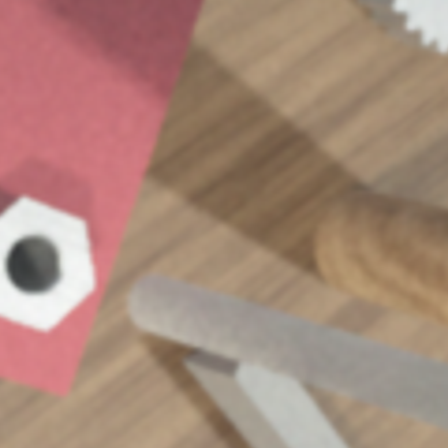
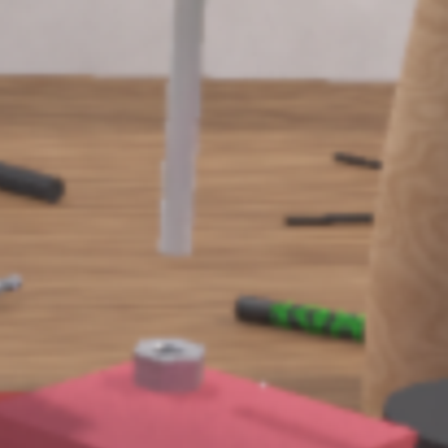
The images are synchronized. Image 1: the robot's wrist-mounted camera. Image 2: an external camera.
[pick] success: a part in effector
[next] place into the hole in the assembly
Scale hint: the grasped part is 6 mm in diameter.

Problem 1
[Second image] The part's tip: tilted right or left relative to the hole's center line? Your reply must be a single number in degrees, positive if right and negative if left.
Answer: 0

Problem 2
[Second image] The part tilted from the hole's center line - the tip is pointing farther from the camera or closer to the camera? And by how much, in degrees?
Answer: 0 degrees

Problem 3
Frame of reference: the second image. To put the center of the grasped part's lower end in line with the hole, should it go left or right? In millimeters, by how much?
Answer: 0.0 mm
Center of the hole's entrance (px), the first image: (35, 265)
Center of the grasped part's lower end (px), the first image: (154, 302)
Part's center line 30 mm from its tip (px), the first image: (357, 367)
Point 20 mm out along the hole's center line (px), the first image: (156, 303)
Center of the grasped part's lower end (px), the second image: (175, 251)
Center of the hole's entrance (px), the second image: (169, 349)
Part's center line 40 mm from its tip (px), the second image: (187, 43)
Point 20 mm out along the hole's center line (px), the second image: (175, 249)
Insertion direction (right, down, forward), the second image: [-0.08, 0.96, 0.27]
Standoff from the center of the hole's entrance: 19.6 mm
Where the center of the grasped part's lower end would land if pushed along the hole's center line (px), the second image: (169, 349)
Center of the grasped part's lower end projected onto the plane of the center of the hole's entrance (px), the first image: (35, 264)

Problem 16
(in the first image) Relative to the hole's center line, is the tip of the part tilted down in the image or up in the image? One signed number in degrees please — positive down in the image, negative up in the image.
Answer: 0
